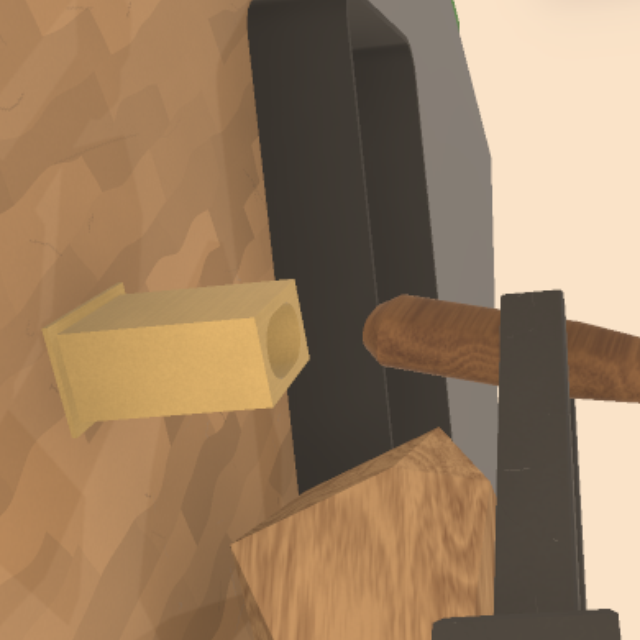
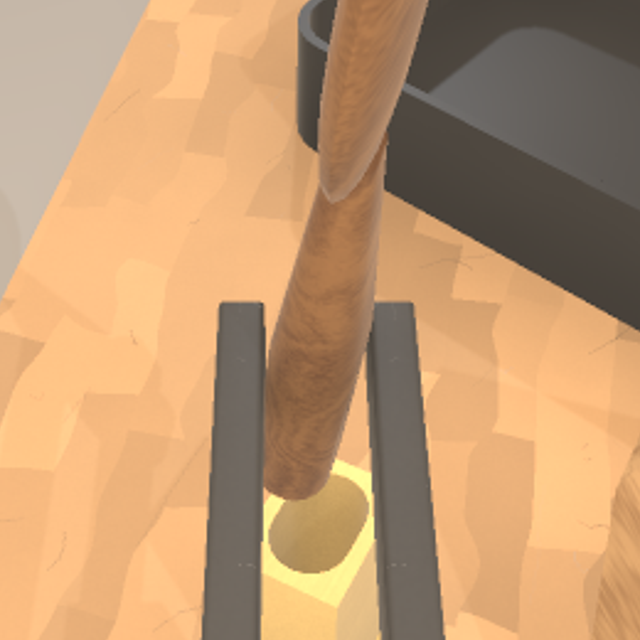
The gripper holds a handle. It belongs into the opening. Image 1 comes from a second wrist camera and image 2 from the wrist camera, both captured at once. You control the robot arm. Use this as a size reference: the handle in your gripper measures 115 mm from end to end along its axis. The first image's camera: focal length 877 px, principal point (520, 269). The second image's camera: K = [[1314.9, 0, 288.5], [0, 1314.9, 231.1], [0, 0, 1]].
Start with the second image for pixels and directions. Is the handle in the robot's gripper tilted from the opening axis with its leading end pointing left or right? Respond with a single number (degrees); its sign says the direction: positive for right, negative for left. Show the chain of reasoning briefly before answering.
Leading end at (297, 456)
50 mm back along its center line: (332, 278)
If it were straight, that would be at (299, 183)
The difference has a component of 34.3 px right
At about 9.39 px/mm, that's 34.3 / 9.39 = 3.7 mm
Its rear end leans asin(3.7 / 50) = 4° that way, so its leading end points left
So: -4
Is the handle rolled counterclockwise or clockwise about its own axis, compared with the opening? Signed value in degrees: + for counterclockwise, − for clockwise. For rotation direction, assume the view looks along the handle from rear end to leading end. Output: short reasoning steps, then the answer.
Across its leading end, its midline runs from (276, 449) to (318, 463)
Matched to the opening, that would run from (277, 445) to (317, 466)
So it's rolled about 11° counterclockwise
So: +11
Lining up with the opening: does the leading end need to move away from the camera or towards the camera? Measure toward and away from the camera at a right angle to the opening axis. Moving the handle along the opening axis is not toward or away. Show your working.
The second image: leading end at (297, 456), opening at (319, 521)
The first image: leading end at (373, 326), opening at (284, 339)
Let g be the gap along the axis, d the offset away from the second image's camera, and s the offset to the right in the second image
s ≈ -3.2 mm
In the second image it looks 8.6 mm out along the axis: 0.55 g + 0.83 d + 0.01 s = 8.6
In the first image it looks 15.7 mm out along the axis: 0.94 g + 0.24 d + 0.25 s = 15.7
Solving: g = 17.9 mm, d = -1.5 mm
So: Away
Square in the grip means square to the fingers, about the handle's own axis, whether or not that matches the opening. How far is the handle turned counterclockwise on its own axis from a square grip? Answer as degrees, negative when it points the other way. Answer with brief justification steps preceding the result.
Across its leading end, its midline runs from (276, 449) to (318, 463)
Square in the fingers, that would run from (275, 455) to (319, 456)
So it's rolled about 18° clockwise
So: -18
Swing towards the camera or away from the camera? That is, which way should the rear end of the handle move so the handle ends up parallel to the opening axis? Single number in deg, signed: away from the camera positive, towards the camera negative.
+15
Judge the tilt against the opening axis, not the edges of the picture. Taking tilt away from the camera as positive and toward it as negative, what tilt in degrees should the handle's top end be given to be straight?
+15°
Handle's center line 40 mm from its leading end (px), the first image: (589, 361)
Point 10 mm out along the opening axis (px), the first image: (336, 335)
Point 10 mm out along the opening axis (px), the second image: (320, 481)
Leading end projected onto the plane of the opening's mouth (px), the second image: (296, 530)
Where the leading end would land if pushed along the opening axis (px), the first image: (277, 334)
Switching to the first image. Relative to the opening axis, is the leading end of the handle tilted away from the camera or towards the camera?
Away
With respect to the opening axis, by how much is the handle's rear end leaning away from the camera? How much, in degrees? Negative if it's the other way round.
-7
